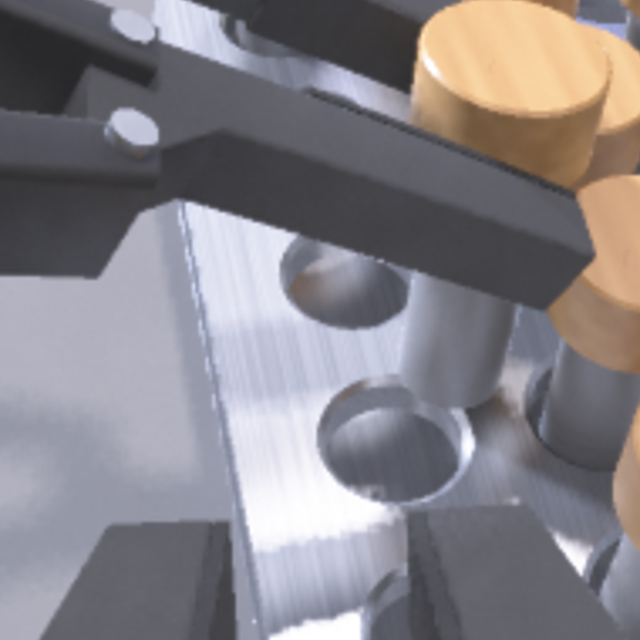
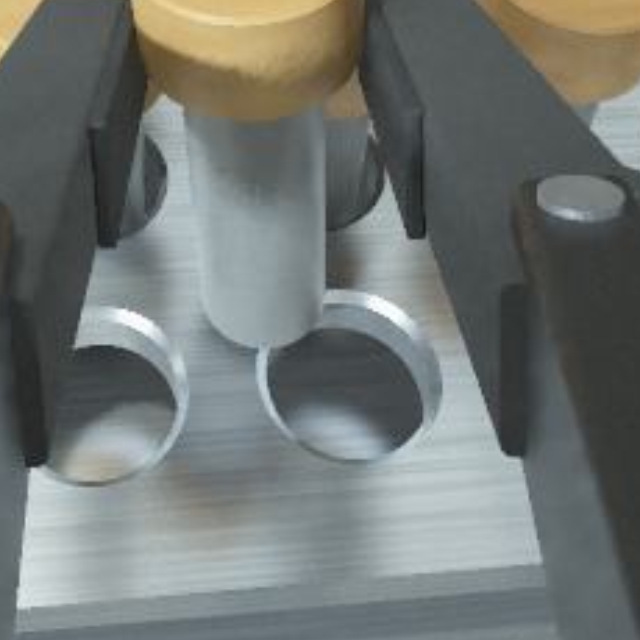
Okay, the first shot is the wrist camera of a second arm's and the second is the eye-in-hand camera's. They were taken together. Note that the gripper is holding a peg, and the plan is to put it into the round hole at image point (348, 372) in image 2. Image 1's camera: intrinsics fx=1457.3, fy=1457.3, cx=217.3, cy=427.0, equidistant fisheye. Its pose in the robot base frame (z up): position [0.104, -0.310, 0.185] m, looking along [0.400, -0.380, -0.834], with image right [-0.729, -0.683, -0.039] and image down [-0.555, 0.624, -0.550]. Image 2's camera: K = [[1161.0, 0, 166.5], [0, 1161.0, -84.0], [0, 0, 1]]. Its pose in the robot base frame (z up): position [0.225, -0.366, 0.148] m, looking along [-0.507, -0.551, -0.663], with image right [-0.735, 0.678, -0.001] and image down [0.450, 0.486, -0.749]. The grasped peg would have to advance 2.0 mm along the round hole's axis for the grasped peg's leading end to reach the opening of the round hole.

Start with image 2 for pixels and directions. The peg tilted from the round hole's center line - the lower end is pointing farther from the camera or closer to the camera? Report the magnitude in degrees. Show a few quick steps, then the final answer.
Lower end at [263, 293]
30 mm back along its center line: [254, 124]
If it were straight, that would be at [278, 139]
The difference has a component of 11.5 px farther from the camera
At about 7.61 px/mm, that's 11.5 / 7.61 = 1.5 mm
Its upper end leans asin(1.5 / 30) = 3° that way, so its lower end points closer to the camera
Final answer: closer, 3°
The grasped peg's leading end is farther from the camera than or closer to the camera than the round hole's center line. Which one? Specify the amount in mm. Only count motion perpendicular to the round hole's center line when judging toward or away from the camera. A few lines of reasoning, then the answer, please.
Image 2: lower end at [263, 293], round hole at [348, 372]
Image 1: lower end at [449, 368], round hole at [394, 438]
Let g be the gap along the axis, d the offset away from image 2's camera, and s the offset to the right in image 2
s ≈ -11.3 mm
In image 2 it looks 6.0 mm out along the axis: 0.47 g + 0.88 d + 0.07 s = 6.0
In image 1 it looks 10.6 mm out along the axis: 0.55 g + 0.01 d - 0.84 s = 10.6
Solving: g = 1.9 mm, d = 6.7 mm
Final answer: farther, 6.7 mm
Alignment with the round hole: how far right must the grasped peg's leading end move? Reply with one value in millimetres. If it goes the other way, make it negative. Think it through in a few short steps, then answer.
Lower end at [263, 293], round hole at [348, 372]
Gap along the axis ≈ 2.0 mm
Pushed straight in, it lands at [262, 302]
Its miss has a component of 96.0 px left
Scale that way ≈ 8.5 px/mm
Offset = 96.0 / 8.5 = 11.3 mm
Final answer: 11.3
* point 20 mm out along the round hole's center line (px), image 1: [404, 351]
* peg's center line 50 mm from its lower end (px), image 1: [510, 86]
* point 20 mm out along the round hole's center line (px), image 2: [368, 279]
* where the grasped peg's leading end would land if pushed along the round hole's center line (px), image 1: [448, 376]
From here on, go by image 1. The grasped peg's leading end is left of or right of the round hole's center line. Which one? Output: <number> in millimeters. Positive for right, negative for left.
6.2
